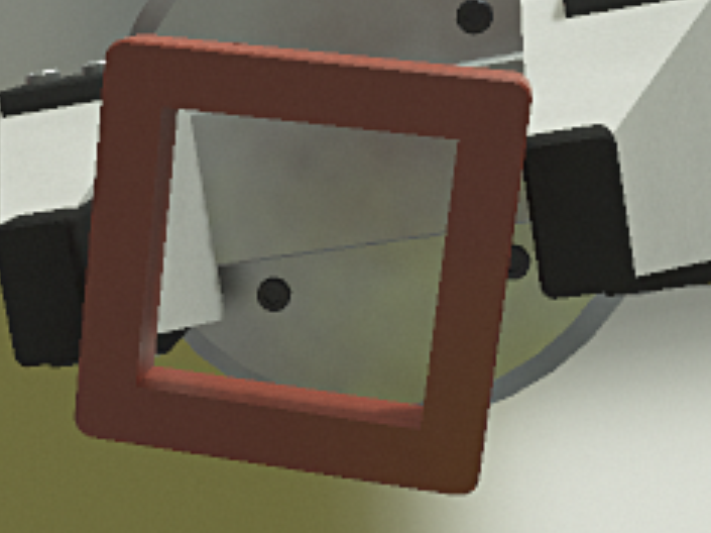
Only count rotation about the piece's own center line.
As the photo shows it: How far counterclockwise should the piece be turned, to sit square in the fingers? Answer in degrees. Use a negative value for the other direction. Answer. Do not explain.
16
